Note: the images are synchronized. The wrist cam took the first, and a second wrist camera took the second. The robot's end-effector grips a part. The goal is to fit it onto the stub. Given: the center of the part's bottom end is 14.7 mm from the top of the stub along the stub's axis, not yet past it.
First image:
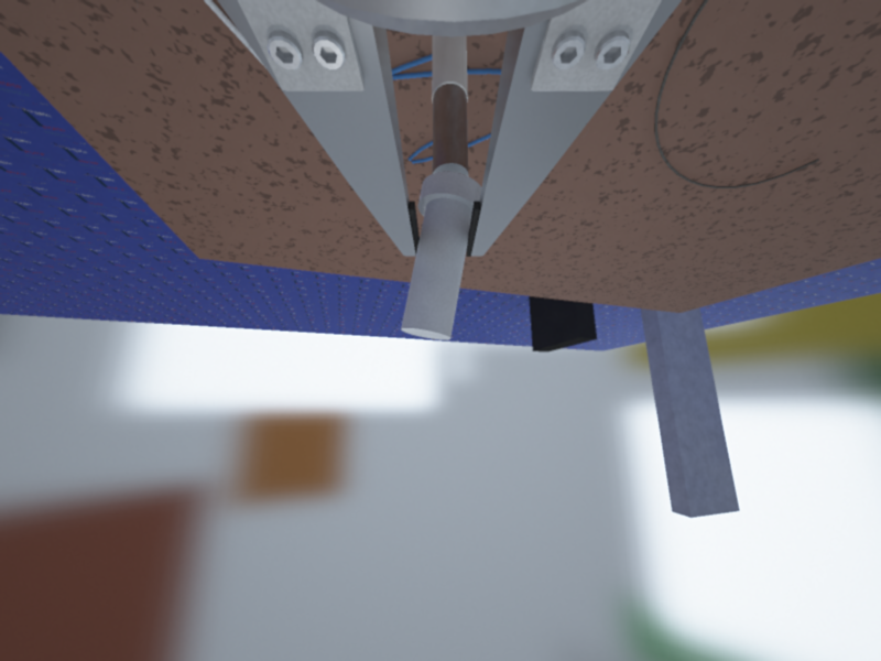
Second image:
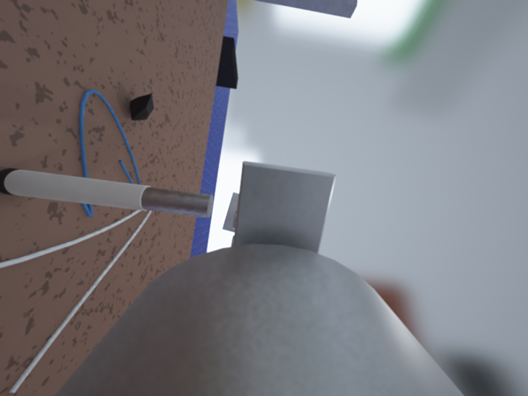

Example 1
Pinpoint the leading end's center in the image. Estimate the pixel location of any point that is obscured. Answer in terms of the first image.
[453, 192]
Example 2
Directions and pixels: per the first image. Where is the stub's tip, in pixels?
[450, 176]
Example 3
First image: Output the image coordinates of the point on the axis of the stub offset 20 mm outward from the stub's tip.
[450, 211]
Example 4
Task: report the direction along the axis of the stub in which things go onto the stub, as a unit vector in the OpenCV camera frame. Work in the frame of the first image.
[0.00, -0.97, 0.23]
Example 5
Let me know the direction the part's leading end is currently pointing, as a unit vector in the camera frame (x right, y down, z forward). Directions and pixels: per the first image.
[0.18, -0.97, 0.16]
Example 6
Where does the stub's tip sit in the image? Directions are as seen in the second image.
[210, 206]
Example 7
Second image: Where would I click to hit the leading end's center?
[227, 210]
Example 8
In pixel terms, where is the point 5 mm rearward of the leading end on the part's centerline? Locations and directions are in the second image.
[234, 212]
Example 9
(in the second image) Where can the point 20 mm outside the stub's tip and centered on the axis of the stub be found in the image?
[235, 209]
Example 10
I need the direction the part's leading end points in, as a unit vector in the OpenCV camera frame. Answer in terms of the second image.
[-0.94, -0.28, -0.17]
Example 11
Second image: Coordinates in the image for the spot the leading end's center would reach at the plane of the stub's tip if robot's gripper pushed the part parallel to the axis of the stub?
[207, 207]
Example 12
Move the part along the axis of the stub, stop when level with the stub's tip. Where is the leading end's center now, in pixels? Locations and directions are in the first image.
[452, 165]
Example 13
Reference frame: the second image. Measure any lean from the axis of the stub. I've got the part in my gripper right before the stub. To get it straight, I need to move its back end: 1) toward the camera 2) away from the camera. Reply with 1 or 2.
1
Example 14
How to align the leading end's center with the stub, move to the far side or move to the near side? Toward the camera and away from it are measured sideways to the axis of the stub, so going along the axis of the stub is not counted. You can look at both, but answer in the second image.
Far side
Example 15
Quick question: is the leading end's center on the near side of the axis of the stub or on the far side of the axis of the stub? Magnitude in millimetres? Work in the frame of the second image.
7.6 mm to the near side
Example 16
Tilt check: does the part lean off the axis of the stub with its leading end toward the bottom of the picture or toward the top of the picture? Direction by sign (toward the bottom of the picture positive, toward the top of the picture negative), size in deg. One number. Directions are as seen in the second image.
-9
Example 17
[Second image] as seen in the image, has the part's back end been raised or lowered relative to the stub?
it's been lowered.
